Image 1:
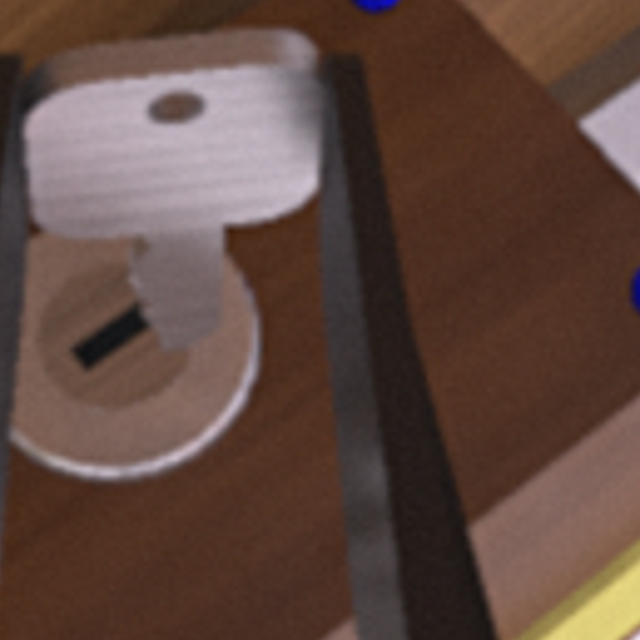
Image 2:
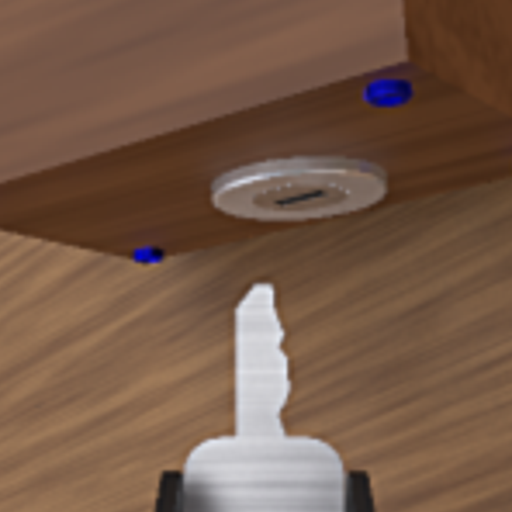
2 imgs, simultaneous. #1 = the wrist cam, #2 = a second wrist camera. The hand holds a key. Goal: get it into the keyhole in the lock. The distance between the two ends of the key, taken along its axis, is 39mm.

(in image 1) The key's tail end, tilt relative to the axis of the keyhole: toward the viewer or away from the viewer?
Away
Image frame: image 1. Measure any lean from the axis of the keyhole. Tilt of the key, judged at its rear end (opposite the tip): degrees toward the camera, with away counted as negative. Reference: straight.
-2°
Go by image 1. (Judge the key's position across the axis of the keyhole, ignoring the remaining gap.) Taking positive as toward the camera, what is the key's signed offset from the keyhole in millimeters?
+7 mm
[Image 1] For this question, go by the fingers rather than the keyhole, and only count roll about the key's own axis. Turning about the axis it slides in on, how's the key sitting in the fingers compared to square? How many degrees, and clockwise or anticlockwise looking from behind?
7 degrees anticlockwise
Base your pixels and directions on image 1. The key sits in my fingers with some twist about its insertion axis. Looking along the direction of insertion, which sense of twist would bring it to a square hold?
Clockwise
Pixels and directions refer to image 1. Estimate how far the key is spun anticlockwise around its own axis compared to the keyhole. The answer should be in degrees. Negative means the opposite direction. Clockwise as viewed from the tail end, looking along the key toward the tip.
-28
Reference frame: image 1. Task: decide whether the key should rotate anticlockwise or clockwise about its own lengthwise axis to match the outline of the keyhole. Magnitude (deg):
Anticlockwise, 28°
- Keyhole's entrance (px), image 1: (115, 334)
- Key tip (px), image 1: (173, 338)
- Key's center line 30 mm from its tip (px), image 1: (173, 131)
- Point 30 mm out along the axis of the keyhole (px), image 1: (83, 158)
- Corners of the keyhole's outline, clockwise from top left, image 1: (68, 349), (144, 296), (162, 320), (86, 373)
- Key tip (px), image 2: (264, 286)
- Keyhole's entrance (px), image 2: (300, 197)
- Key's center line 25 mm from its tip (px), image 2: (264, 485)
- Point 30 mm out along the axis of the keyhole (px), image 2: (315, 421)
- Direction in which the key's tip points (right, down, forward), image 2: [0.00, -0.99, 0.16]
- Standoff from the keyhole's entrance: 0.013 m
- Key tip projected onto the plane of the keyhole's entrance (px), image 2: (258, 186)
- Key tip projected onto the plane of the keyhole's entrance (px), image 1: (183, 408)
